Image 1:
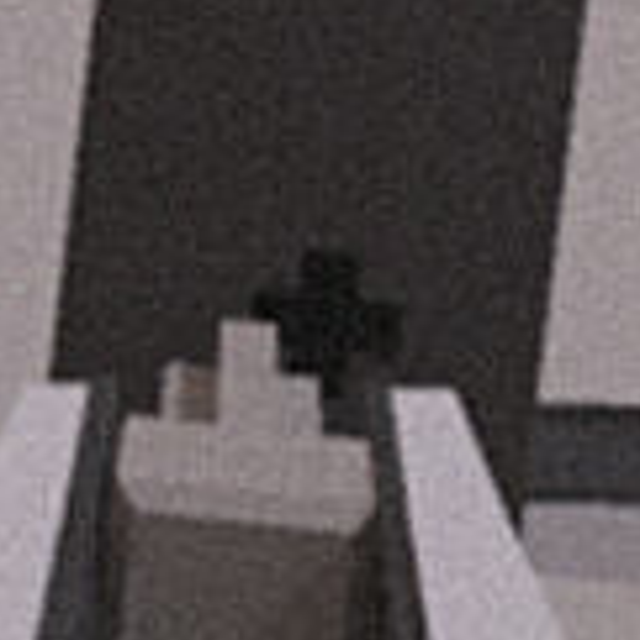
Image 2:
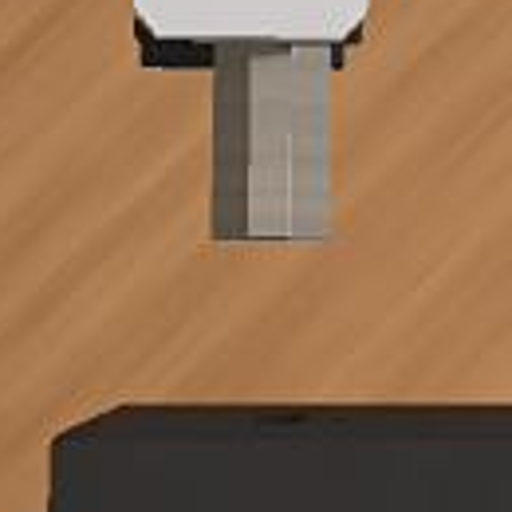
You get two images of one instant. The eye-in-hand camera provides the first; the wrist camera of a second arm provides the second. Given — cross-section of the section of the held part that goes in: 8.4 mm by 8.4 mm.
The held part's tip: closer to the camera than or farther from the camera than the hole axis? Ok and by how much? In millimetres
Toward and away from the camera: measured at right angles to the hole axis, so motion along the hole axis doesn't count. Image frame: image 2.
Farther, 5.1 mm
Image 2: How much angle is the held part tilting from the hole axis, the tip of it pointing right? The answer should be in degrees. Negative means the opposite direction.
0.0
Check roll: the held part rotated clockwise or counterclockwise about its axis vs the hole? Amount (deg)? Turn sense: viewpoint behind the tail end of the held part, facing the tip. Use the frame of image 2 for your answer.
0.0 deg
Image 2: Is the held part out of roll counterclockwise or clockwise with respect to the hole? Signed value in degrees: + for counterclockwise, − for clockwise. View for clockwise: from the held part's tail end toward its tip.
0.0
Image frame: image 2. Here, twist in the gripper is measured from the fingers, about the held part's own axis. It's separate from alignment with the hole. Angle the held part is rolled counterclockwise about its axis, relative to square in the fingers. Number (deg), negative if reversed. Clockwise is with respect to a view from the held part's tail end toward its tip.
-5.2
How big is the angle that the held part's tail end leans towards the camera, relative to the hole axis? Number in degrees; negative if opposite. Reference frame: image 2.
0.0
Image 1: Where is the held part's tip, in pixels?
(239, 396)
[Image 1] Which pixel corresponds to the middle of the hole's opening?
(325, 326)
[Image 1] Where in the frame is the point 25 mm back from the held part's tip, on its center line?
(233, 591)
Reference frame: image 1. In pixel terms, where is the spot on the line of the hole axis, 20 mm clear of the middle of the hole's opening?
(334, 450)
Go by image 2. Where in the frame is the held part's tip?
(271, 238)
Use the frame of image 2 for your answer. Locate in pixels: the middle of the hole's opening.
(275, 418)
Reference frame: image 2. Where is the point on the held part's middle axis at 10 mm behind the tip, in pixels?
(273, 97)
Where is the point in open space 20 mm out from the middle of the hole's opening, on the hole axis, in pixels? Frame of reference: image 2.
(278, 117)
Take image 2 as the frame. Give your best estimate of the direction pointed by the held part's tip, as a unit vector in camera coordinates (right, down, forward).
[0.00, 0.97, -0.23]
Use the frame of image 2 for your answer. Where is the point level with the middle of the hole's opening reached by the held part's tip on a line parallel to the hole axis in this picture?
(269, 413)
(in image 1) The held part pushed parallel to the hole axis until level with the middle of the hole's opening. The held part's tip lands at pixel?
(241, 327)
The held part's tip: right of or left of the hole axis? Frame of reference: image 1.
Left
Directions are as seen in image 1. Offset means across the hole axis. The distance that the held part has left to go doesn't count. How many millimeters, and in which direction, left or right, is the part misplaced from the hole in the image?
5.1 mm, left
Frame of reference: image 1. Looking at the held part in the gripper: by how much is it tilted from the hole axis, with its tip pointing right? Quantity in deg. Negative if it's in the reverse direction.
0.0
